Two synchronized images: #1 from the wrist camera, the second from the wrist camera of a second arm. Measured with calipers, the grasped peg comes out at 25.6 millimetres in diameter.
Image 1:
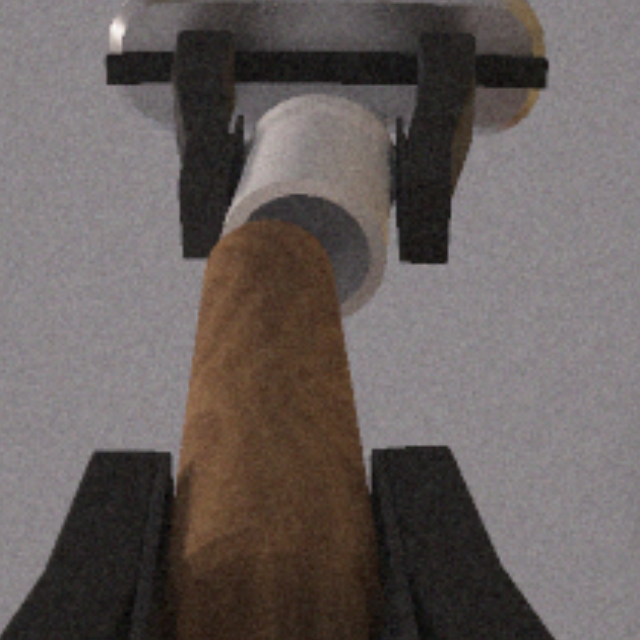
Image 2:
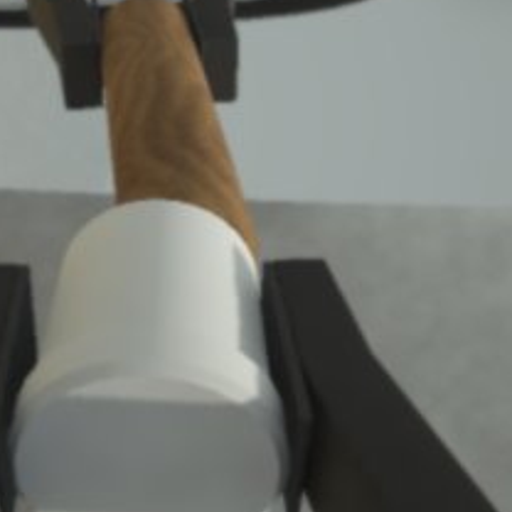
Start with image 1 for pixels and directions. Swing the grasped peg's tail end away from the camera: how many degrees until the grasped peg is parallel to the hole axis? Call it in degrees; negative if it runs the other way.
9
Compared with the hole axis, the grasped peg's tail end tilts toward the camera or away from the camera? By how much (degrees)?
9° toward
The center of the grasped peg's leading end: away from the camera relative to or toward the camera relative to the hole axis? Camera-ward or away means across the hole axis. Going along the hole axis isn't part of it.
Away
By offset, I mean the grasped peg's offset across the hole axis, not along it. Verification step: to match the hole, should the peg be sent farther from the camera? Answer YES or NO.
NO
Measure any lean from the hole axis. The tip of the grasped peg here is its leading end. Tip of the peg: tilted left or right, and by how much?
Left by 6°
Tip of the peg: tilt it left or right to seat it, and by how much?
Right by 6°
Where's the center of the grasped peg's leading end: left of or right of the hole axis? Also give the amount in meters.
0.0056 m left
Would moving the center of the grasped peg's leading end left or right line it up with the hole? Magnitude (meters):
0.0056 m right
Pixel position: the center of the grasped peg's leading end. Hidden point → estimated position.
(268, 277)
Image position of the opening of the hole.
(302, 255)
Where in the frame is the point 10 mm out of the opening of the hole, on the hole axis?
(297, 279)
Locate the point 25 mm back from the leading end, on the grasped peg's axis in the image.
(269, 330)
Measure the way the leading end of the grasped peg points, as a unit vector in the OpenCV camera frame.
[0.00, -0.39, 0.92]
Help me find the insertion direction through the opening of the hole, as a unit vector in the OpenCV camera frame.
[0.13, -0.51, 0.85]
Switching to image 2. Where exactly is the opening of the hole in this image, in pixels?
(158, 286)
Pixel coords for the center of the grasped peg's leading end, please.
(191, 261)
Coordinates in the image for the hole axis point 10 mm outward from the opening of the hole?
(160, 257)
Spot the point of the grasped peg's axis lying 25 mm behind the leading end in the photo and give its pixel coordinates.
(176, 187)
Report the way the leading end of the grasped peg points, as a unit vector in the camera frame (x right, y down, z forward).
[0.09, 0.49, -0.87]
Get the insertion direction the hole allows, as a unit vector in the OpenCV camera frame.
[-0.05, 0.37, -0.93]
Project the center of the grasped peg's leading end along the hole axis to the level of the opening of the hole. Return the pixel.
(191, 288)
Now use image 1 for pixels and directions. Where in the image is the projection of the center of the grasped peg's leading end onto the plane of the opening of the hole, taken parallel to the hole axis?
(274, 255)
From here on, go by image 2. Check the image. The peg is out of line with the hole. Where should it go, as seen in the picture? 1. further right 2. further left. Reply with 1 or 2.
2
